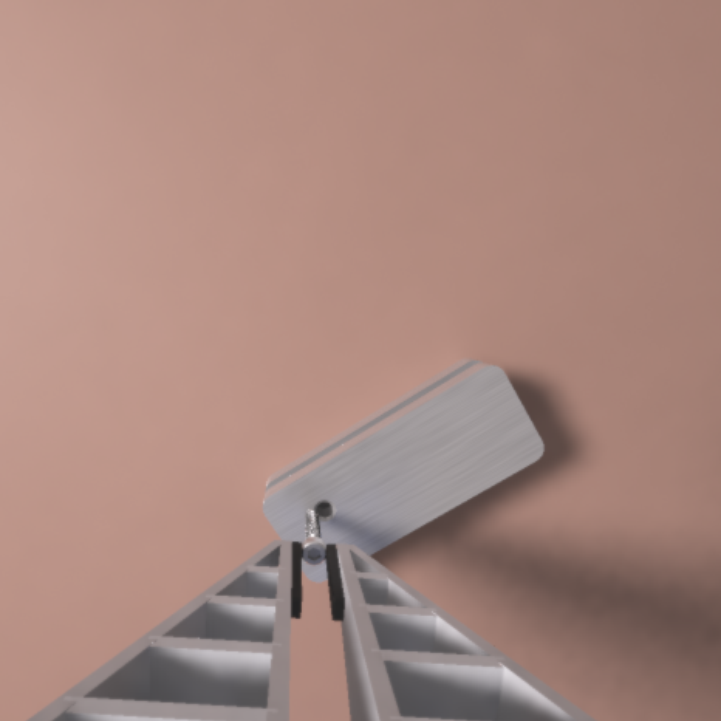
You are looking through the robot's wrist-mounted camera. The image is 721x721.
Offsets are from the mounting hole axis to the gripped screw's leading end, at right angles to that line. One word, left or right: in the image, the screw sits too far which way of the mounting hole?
left
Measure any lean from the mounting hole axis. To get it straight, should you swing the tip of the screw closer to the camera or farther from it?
farther
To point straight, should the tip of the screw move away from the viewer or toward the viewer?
away
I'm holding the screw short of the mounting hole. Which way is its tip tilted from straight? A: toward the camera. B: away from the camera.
A
